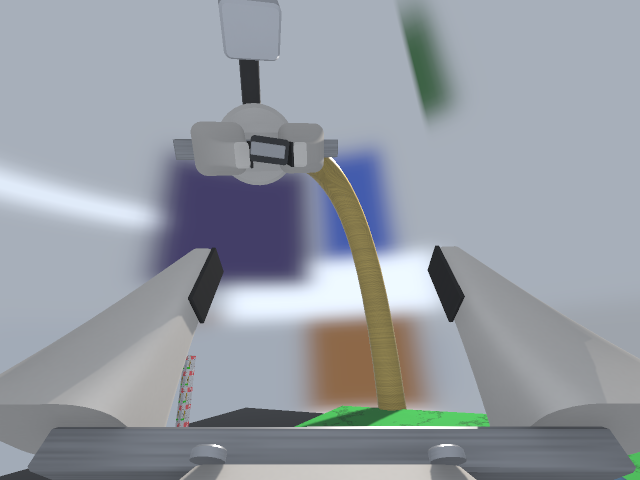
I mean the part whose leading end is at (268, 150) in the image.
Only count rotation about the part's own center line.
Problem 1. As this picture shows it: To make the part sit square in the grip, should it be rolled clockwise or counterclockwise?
Counterclockwise

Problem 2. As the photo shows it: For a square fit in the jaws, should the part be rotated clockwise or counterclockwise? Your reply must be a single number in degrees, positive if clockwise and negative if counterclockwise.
-8

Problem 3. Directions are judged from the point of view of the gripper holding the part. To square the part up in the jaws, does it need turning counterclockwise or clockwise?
Clockwise
